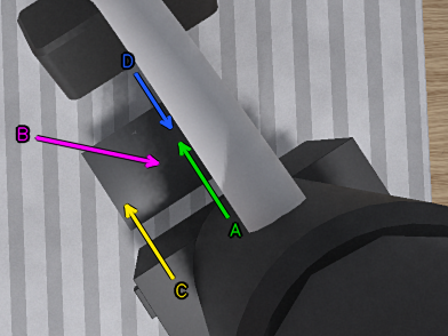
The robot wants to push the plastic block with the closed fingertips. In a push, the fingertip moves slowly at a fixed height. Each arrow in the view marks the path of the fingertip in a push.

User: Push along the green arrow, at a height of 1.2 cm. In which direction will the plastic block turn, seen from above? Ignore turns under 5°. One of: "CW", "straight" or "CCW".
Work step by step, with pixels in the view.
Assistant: The push goes from (227, 216) to (180, 143).
In the view, it goes mostly up.
The center of mass is at (151, 161).
The push's line passes right of the center of mass.
Pushing up, right of the center of mass, turns it counterclockwise.
Answer: CCW
